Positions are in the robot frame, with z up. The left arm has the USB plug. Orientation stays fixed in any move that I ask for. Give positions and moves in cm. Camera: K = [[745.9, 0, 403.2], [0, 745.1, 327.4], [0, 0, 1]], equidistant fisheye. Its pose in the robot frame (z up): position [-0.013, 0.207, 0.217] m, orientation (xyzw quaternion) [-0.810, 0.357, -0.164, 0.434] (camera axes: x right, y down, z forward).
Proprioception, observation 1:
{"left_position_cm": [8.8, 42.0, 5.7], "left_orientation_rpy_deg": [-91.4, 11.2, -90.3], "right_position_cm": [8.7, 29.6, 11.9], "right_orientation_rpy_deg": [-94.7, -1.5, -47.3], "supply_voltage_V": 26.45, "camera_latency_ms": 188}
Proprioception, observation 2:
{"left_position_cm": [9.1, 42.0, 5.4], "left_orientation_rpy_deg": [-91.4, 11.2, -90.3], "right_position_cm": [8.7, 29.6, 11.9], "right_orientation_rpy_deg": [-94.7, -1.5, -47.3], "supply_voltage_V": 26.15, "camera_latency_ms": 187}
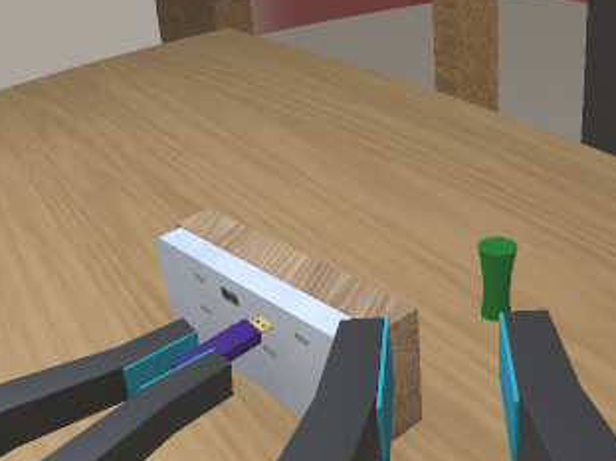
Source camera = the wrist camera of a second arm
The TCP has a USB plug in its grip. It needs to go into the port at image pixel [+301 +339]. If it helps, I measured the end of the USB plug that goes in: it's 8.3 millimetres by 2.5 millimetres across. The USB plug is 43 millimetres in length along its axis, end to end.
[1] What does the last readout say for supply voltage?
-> 26.15 V

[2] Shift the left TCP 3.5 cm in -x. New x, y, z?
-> [5.6, 42.0, 5.4]
